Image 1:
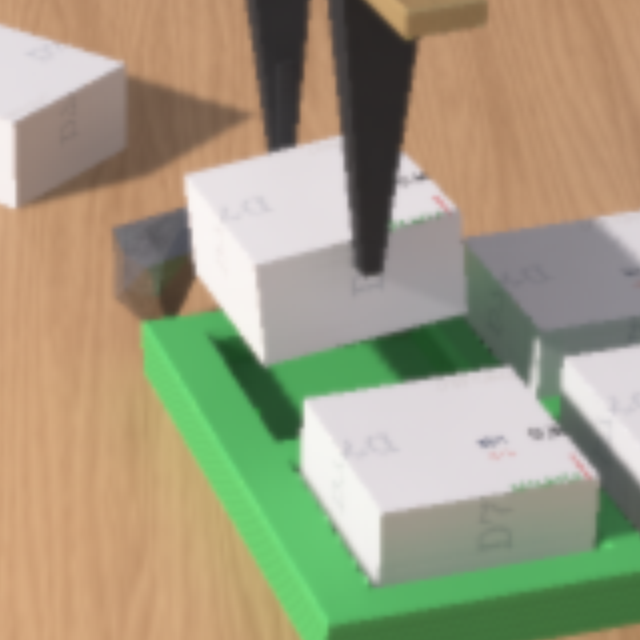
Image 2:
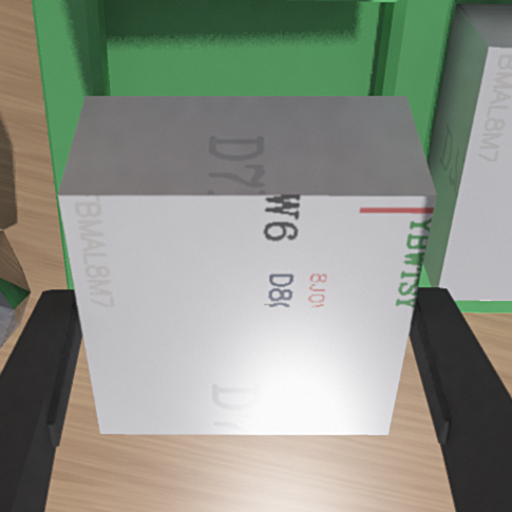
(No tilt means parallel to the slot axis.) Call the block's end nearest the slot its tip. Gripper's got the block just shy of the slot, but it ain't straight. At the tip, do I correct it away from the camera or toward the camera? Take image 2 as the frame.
Away

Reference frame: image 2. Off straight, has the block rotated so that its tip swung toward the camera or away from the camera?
Toward the camera

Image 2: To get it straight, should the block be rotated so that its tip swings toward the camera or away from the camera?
Away from the camera

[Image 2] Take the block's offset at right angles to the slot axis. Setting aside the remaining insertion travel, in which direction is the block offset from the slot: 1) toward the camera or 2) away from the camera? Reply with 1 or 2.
2

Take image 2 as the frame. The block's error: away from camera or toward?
Away from the camera.

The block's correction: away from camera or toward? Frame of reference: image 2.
Toward the camera.
